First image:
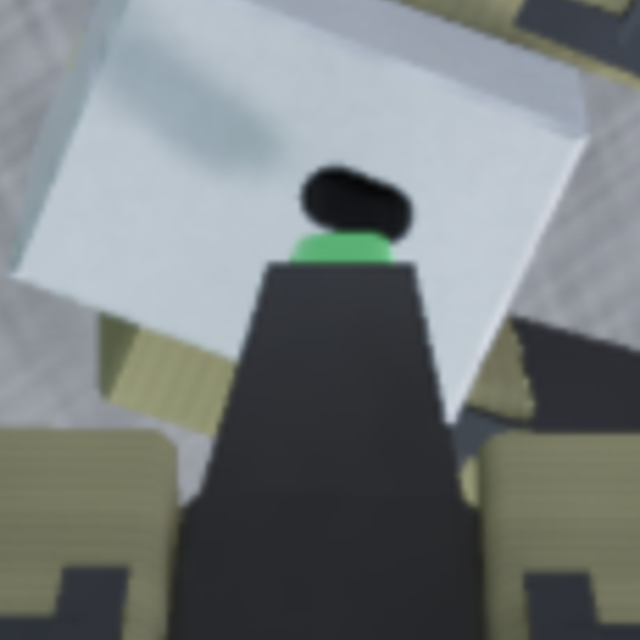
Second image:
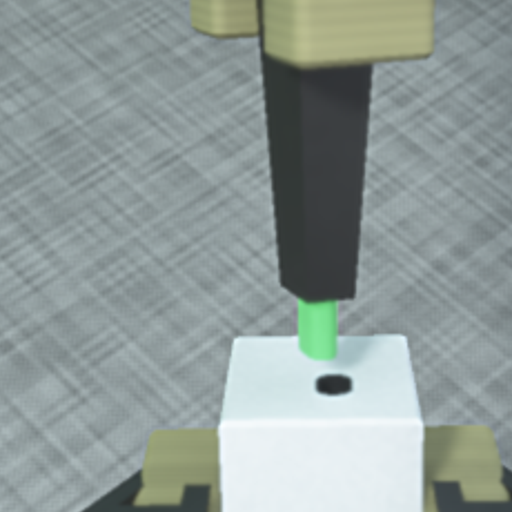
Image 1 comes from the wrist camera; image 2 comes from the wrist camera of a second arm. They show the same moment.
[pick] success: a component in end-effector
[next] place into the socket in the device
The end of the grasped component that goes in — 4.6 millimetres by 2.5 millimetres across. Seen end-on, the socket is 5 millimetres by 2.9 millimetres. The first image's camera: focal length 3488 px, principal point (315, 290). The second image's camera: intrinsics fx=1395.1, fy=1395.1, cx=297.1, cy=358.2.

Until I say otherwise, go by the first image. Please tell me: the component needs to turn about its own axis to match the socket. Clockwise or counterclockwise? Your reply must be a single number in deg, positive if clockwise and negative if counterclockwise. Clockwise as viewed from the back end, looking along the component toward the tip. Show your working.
Across its tip, its midline runs from (291, 256) to (394, 258)
Matched to the socket, that would run from (294, 239) to (390, 275)
So it's rolled about 22° counterclockwise
Final answer: +22
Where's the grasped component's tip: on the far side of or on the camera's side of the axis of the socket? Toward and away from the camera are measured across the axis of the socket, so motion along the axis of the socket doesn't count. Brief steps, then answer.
The first image: tip at (342, 257), socket at (357, 206)
The second image: tip at (317, 352), socket at (334, 384)
Let g be the gap along the axis, d the offset away from the first image's camera, and s the offset to the right in the first image
s ≈ -0.6 mm
In the first image it looks 2.2 mm out along the axis: 0.39 g + 0.92 d = 2.2
In the second image it looks 2.7 mm out along the axis: 0.93 g - 0.14 d - 0.33 s = 2.7
Solving: g = 2.9 mm, d = 1.2 mm
Final answer: far side
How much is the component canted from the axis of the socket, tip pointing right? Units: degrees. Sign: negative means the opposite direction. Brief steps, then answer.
Tip at (342, 257)
30 mm back along its center line: (329, 588)
If it were straight, that would be at (340, 597)
The difference has a component of 10.9 px left
At about 27.96 px/mm, that's 10.9 / 27.96 = 0.4 mm
Its back end leans asin(0.4 / 30) = 1° that way, so its tip points right
Final answer: +1
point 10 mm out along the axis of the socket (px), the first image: (357, 300)
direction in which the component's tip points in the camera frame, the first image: [0.02, -0.40, 0.91]
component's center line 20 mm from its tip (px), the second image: (315, 115)
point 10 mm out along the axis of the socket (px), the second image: (332, 271)
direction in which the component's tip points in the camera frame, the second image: [0.01, 0.95, 0.32]
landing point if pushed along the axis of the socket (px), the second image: (317, 384)
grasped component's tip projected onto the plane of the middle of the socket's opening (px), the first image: (342, 231)
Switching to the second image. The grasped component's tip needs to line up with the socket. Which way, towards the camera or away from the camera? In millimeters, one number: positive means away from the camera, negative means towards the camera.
-0.1
